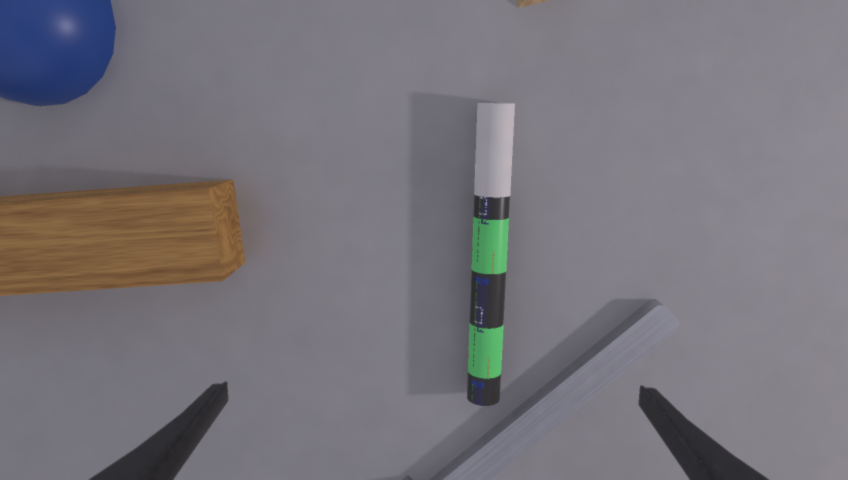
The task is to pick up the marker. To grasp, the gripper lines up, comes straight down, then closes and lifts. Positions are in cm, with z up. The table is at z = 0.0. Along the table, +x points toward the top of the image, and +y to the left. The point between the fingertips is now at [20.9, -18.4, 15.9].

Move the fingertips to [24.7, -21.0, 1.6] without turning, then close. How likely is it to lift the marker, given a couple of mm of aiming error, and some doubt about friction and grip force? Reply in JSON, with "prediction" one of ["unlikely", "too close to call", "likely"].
{"prediction": "unlikely"}

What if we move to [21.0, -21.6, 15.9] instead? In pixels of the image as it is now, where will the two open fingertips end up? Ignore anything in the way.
[379, 386] and [794, 390]

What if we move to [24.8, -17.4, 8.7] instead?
[263, 170] and [537, 171]
